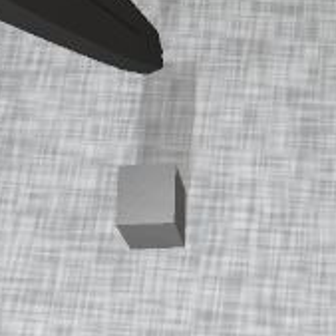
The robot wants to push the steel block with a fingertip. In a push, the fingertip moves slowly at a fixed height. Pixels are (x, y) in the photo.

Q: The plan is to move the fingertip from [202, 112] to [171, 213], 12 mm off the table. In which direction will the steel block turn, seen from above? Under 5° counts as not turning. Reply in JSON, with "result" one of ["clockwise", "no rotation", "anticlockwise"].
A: {"result": "clockwise"}
